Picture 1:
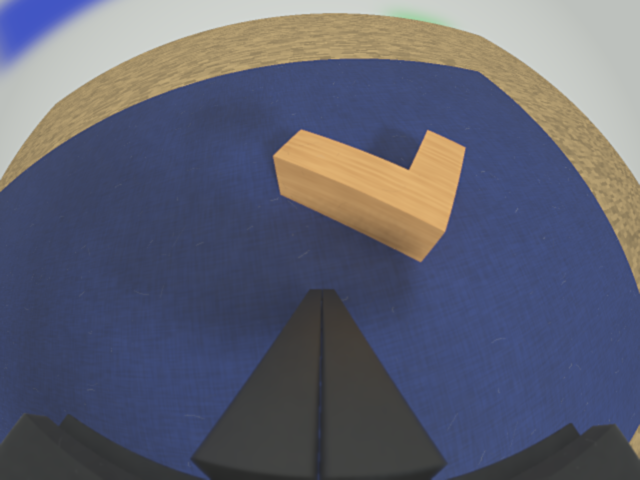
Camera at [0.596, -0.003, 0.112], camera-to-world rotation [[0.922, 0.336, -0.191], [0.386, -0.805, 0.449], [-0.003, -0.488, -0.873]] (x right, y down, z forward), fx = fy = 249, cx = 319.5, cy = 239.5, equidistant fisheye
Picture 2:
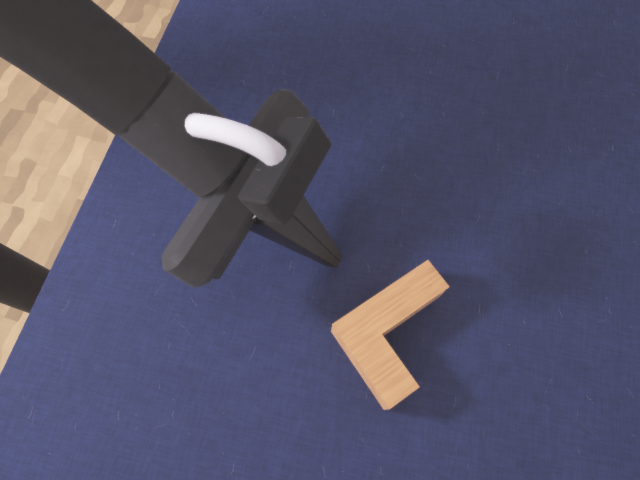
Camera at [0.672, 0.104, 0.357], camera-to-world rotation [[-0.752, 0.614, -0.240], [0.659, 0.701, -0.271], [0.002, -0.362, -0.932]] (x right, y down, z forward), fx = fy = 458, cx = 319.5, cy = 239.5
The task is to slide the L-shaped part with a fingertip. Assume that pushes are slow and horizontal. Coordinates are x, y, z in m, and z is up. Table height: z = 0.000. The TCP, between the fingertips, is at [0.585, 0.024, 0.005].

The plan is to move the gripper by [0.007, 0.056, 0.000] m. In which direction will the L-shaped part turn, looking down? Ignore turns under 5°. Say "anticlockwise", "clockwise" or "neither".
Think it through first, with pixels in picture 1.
The push goes from [321, 301] to [373, 210].
In picture 1, it goes mostly up.
The center of mass is at [386, 186]. Projected to the push's height, it's at [383, 198].
The push's line passes through the center of mass.
Pushing up, through the center of mass, slides it with almost no turn.
Answer: neither

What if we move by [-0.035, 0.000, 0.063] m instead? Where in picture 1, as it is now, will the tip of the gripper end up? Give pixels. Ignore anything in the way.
[201, 182]
